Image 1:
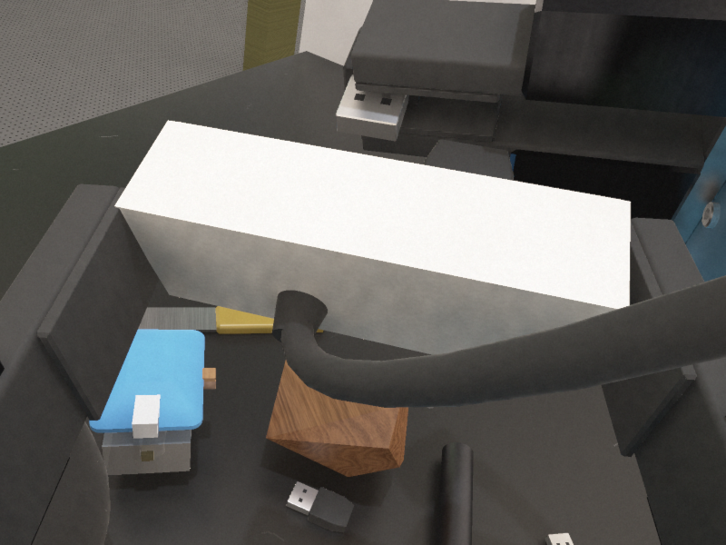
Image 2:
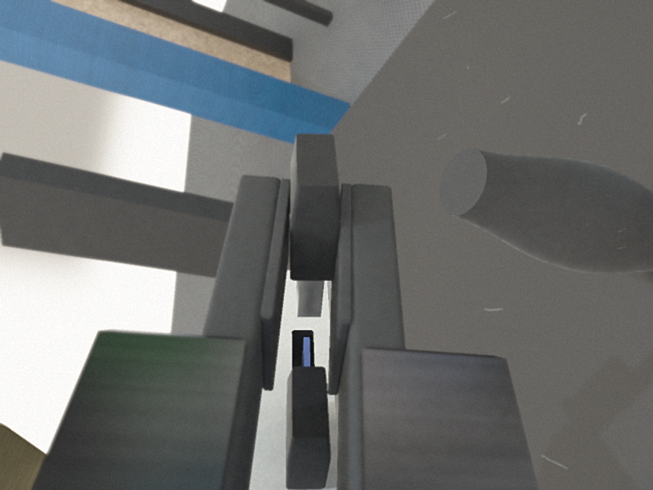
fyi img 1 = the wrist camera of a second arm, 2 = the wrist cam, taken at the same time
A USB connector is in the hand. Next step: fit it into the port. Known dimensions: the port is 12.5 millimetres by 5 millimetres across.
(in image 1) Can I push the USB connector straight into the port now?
Yes. It's lined up and straight, so push it straight in.
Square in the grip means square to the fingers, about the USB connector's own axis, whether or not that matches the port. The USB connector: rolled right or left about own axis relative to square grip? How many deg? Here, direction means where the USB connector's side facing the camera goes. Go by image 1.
5° right
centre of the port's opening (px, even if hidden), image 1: (334, 214)
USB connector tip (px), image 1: (365, 128)
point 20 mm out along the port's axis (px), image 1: (363, 133)
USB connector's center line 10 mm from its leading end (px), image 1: (378, 93)
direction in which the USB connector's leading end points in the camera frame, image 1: [-0.25, 0.83, -0.50]
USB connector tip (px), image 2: (307, 292)
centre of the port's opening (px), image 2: (303, 353)
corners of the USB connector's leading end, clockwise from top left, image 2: (295, 268), (318, 268), (321, 318), (296, 318)
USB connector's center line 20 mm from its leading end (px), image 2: (313, 213)
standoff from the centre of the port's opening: 21.4 mm
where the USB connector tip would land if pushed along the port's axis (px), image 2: (303, 353)
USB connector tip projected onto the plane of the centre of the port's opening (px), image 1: (335, 214)
